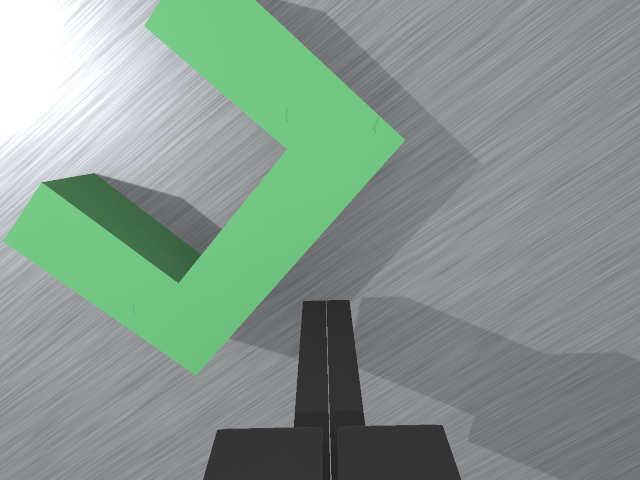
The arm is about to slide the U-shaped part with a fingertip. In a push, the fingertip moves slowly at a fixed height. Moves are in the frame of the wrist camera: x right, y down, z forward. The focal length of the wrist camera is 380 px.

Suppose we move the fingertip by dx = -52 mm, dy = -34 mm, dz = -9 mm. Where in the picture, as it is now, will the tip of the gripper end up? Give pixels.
[112, 203]

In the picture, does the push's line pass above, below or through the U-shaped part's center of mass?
Below it

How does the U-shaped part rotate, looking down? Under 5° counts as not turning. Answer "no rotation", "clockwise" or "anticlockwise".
clockwise

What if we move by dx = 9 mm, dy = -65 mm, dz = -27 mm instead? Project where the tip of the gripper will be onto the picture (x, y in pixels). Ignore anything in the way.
[376, 36]

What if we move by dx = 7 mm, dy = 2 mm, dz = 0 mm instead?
[355, 344]
